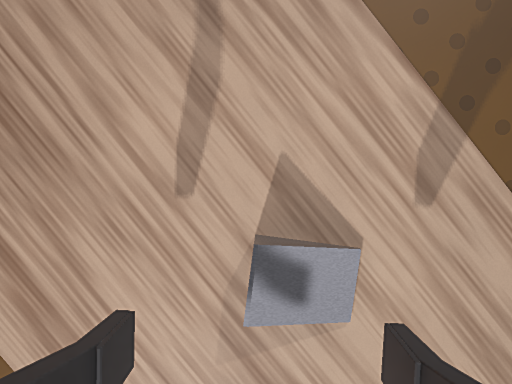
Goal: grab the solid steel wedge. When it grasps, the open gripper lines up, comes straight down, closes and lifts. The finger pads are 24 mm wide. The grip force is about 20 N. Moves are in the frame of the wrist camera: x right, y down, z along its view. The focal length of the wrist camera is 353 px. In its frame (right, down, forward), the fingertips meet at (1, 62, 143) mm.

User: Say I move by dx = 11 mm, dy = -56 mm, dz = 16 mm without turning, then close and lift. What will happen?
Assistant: The fingers miss it, and close on air.

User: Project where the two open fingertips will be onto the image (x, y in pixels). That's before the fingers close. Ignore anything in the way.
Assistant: (170, 200) and (393, 209)

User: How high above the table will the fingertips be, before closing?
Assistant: 20 mm

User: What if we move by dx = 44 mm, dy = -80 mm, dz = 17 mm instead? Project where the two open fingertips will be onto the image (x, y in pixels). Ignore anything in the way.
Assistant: (245, 148) and (467, 156)

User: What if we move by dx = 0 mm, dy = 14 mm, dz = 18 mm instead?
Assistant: (148, 353) and (368, 364)
